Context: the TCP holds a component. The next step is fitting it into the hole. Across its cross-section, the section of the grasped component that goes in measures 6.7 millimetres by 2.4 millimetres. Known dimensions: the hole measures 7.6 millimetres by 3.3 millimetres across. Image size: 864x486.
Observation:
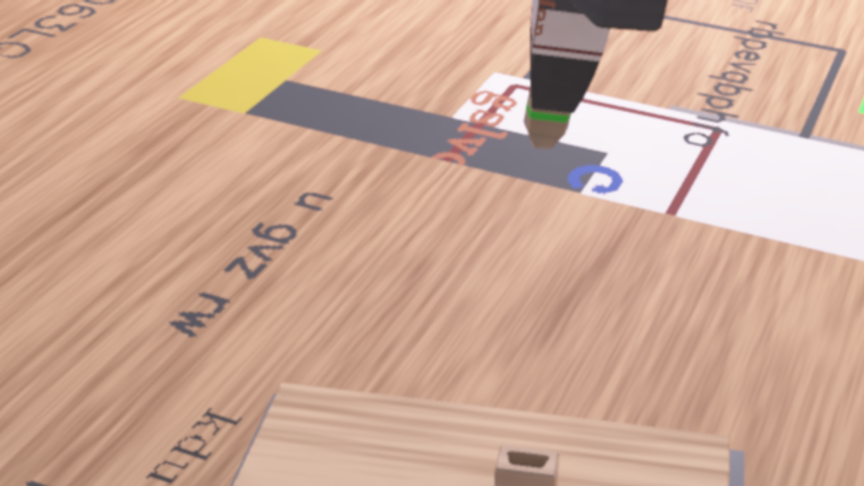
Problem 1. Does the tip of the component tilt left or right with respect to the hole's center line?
Left

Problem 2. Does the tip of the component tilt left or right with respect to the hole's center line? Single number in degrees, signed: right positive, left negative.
-8

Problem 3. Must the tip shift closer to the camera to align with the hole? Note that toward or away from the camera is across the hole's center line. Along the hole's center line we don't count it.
Yes

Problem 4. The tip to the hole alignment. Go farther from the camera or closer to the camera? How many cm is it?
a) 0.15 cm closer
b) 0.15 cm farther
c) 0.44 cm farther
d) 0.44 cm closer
d

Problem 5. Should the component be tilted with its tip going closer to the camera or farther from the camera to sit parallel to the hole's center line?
Closer

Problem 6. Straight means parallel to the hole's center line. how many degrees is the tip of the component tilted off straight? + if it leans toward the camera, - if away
-11°

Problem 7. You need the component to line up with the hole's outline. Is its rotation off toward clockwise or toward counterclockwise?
It's off toward counterclockwise.

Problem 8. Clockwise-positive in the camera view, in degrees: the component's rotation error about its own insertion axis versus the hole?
-10°

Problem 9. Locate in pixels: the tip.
(542, 145)

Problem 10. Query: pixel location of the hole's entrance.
(527, 459)

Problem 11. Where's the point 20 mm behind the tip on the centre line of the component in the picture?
(566, 29)

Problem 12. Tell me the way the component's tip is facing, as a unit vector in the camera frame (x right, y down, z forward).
[-0.15, 0.58, 0.80]

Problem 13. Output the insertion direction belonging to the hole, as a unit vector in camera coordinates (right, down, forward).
[-0.03, 0.73, 0.68]

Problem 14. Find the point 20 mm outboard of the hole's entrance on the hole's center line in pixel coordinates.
(530, 376)

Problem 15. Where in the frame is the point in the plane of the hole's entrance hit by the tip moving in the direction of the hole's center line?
(530, 442)

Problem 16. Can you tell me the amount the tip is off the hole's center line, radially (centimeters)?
0.45 cm
